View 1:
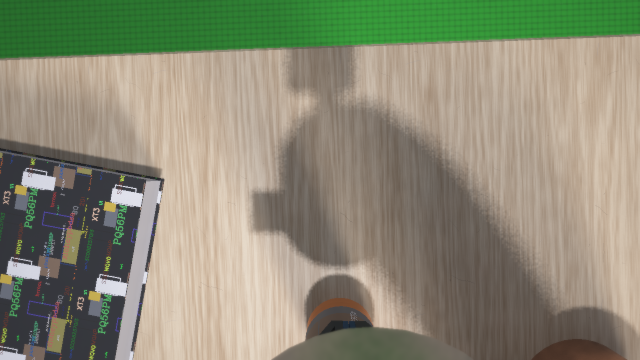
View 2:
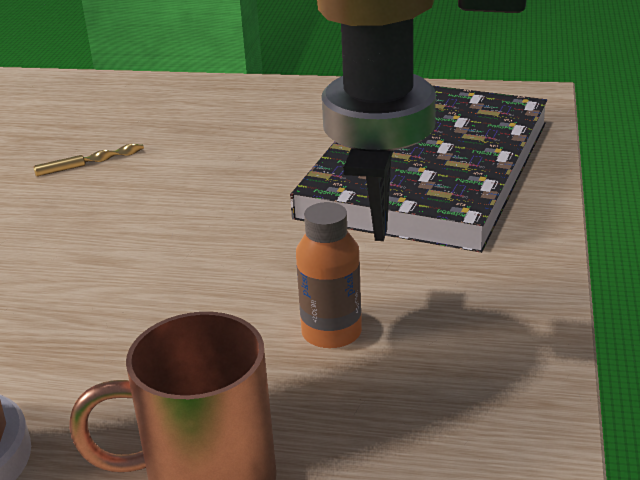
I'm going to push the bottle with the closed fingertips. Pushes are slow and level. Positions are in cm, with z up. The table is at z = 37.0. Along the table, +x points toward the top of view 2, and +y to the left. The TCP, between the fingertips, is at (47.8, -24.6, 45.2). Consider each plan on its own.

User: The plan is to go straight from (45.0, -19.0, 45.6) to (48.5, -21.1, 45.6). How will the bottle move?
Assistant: It starts to tip over.

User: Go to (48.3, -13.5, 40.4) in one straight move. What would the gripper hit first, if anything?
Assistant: The bottle

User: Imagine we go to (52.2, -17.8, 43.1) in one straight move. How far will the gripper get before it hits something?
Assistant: About 2.1 cm
